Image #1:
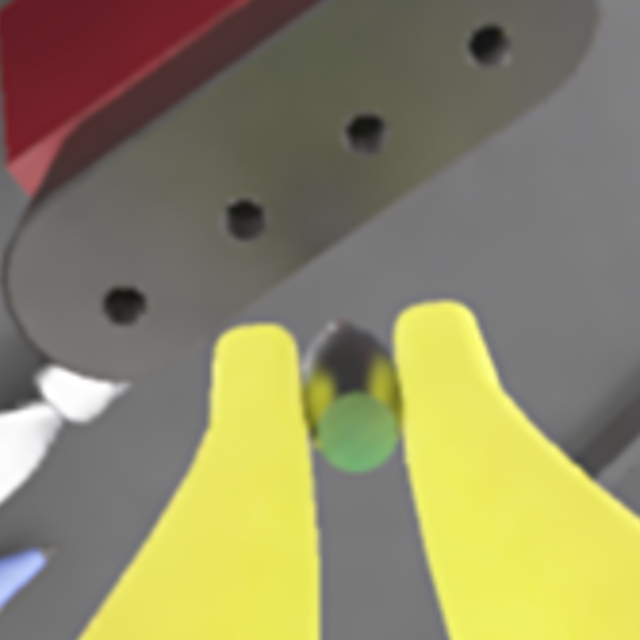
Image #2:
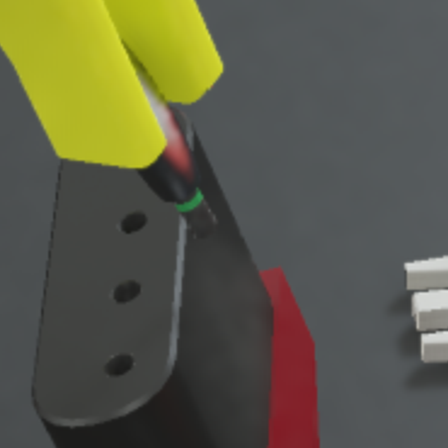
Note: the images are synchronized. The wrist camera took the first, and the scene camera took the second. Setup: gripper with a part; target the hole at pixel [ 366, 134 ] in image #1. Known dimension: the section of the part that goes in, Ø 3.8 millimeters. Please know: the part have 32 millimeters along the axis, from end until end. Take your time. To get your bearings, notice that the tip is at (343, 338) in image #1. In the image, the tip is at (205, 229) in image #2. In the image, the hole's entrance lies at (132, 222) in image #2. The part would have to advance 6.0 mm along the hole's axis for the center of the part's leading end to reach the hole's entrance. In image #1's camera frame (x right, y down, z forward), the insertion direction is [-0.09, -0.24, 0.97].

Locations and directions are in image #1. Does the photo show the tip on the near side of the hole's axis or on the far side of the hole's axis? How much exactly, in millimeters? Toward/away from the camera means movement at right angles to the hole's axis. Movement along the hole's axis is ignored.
Far side, 18 mm
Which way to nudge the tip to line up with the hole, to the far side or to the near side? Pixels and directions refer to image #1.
Near side
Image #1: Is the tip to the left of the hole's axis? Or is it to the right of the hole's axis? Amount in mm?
Left, 6 mm
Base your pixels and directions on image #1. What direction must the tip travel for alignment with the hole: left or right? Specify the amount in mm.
Right, 6 mm
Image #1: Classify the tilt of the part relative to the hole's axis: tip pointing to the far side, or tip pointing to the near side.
Far side
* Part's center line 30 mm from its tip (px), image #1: (356, 424)
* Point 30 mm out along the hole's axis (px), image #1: (390, 218)
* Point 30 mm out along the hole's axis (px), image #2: (55, 60)
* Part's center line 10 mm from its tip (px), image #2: (173, 175)
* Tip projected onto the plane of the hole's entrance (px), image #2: (220, 261)
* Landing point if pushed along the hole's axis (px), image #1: (340, 318)
